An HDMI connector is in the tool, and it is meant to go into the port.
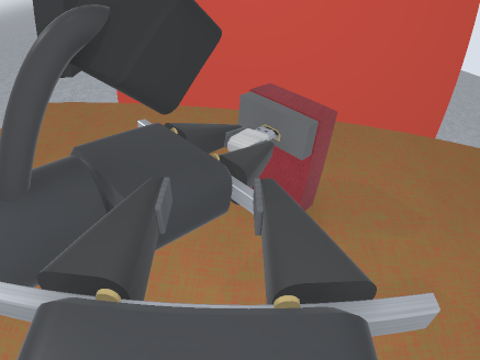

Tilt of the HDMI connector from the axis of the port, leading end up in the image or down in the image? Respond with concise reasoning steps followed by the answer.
Leading end at (266, 131)
30 mm back along its center line: (235, 148)
If it were straight, that would be at (235, 146)
The difference has a component of 2.4 px down in the image
At about 1.65 px/mm, that's 2.4 / 1.65 = 1.5 mm
Its tail end leans asin(1.5 / 30) = 3° that way, so its leading end points up in the image
So: up

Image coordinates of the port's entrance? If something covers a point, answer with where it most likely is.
(270, 131)

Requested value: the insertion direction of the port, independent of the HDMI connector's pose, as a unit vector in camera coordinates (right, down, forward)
[0.70, -0.43, 0.57]

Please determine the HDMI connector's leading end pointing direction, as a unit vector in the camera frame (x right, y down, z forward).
[0.69, -0.47, 0.55]

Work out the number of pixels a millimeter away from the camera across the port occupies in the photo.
1.1

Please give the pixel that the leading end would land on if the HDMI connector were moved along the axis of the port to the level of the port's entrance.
(270, 129)

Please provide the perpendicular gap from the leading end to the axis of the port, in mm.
2.0
